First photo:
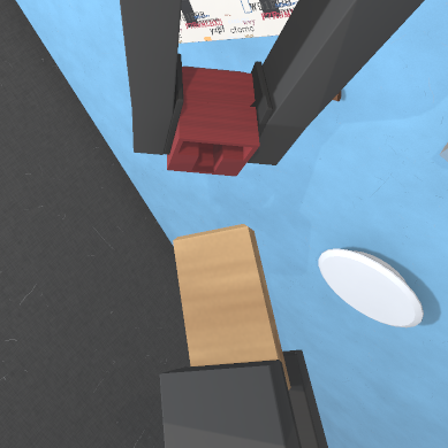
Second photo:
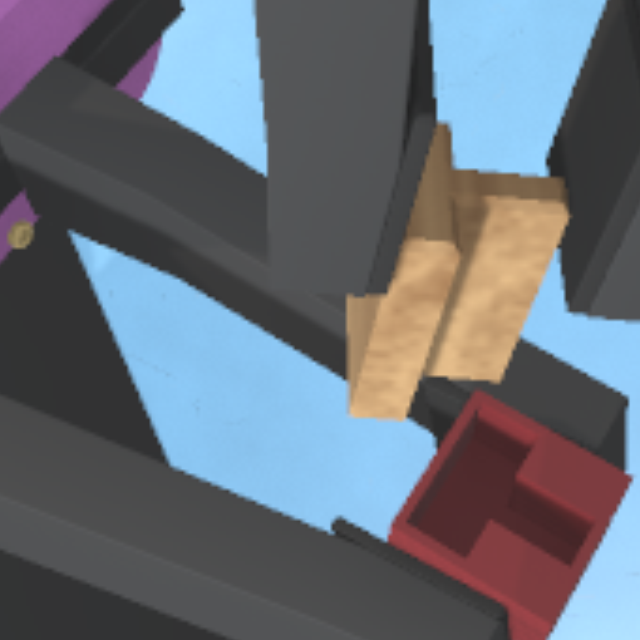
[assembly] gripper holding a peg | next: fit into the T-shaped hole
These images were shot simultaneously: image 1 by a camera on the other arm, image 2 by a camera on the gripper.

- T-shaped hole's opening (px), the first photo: (209, 158)
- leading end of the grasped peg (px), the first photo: (219, 235)
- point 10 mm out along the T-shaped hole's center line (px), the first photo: (211, 194)
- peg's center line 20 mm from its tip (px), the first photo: (240, 342)
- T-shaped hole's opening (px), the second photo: (512, 500)
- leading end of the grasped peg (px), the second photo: (421, 361)
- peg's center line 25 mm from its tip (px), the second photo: (474, 206)
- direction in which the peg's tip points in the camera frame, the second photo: [-0.08, 0.67, 0.74]
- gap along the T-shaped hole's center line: 23.8 mm
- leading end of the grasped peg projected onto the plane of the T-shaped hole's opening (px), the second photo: (406, 455)
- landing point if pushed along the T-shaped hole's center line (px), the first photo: (214, 136)
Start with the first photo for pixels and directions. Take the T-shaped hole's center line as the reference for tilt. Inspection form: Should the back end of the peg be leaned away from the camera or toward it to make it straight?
The back end should be leaned 5° toward the camera.
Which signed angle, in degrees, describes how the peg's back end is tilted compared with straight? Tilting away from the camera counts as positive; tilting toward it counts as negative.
+5°
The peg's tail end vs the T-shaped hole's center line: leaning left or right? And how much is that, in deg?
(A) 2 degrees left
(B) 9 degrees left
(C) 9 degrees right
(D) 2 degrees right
C
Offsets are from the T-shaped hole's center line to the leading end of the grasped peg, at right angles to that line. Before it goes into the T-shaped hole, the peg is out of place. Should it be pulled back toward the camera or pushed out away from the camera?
Pushed out
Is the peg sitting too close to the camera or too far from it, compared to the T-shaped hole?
Too close
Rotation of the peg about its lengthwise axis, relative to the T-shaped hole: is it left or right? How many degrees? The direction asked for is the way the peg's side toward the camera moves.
left, 32 degrees
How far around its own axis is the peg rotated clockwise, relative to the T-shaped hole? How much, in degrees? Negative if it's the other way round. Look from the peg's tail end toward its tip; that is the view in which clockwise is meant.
-32
